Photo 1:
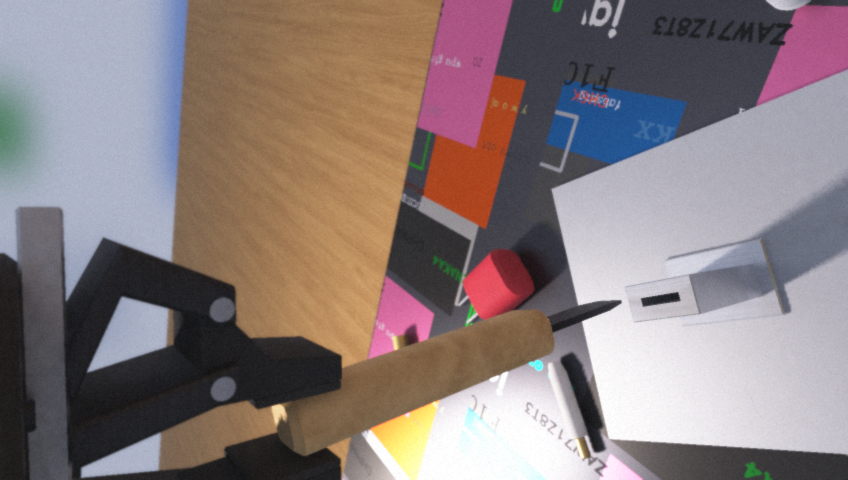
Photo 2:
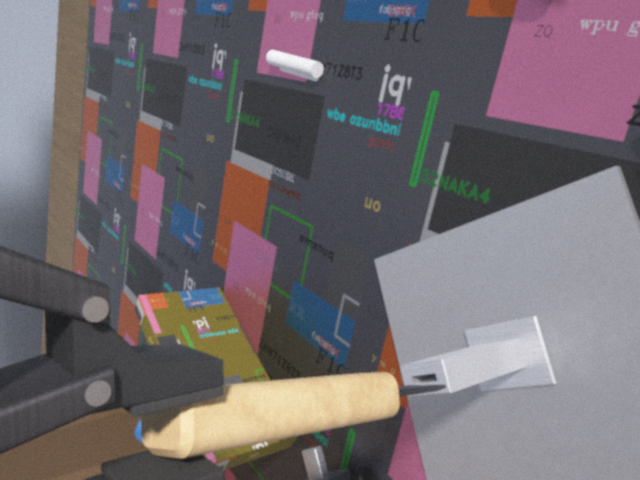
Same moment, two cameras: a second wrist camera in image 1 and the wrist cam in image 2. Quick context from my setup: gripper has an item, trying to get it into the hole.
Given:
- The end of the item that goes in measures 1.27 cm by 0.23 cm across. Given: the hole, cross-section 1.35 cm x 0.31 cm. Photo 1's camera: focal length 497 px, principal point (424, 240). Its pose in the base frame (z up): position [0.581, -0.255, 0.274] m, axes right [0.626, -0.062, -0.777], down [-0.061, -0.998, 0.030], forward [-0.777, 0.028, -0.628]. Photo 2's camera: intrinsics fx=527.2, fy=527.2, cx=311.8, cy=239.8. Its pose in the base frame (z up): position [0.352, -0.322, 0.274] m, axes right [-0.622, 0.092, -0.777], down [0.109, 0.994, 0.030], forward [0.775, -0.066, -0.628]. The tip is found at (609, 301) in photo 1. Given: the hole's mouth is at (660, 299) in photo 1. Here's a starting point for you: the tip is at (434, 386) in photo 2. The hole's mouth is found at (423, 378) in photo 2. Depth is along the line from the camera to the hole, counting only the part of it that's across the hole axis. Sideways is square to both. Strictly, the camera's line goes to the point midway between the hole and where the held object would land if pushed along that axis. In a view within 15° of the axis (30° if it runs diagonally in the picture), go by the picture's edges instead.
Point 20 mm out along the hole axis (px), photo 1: (630, 306)
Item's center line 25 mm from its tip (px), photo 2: (396, 391)
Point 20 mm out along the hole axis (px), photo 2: (390, 388)
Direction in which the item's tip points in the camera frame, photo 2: [0.68, 0.13, 0.72]
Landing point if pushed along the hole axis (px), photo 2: (449, 381)
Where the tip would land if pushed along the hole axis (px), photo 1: (624, 298)
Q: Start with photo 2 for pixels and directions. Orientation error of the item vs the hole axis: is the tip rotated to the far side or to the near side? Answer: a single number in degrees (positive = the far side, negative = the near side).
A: 11
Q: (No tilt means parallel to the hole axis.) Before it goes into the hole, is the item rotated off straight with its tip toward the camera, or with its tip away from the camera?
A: It's rotated with its tip away from the camera.
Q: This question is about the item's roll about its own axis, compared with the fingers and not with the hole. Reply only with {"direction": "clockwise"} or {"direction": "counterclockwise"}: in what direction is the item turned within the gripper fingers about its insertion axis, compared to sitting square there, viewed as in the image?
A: {"direction": "counterclockwise"}
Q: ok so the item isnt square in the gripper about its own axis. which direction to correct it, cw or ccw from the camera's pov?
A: cw
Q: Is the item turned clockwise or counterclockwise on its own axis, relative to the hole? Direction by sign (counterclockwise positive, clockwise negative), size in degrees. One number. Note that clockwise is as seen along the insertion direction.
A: -5
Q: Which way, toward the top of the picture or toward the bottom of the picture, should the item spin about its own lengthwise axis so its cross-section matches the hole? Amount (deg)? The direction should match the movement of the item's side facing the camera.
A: 5 degrees up
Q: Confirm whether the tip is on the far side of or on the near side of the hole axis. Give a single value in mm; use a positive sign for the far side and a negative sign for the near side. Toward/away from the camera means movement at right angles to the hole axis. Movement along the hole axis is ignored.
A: -12
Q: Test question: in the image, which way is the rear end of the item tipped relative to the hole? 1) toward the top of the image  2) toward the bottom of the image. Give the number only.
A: 1
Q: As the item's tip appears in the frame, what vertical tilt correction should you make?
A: Tip tilted up
